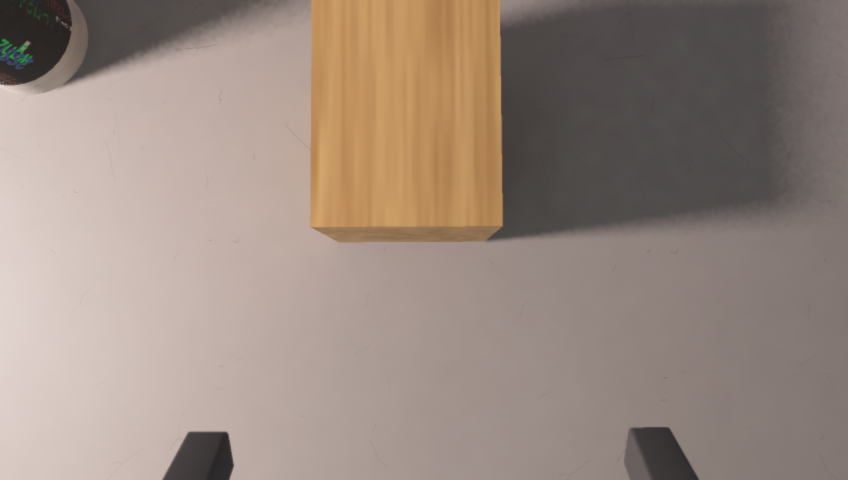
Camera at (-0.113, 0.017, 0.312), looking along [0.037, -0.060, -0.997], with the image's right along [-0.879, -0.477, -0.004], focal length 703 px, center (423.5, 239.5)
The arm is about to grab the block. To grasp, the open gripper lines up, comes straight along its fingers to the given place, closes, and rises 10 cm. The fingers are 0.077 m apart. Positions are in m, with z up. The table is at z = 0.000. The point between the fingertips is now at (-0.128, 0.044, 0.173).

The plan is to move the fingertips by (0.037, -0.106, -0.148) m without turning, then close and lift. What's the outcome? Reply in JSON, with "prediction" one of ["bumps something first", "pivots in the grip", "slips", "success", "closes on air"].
{"prediction": "bumps something first"}

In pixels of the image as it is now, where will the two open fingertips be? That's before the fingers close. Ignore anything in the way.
(378, 97) and (563, 95)

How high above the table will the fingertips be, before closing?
0.025 m
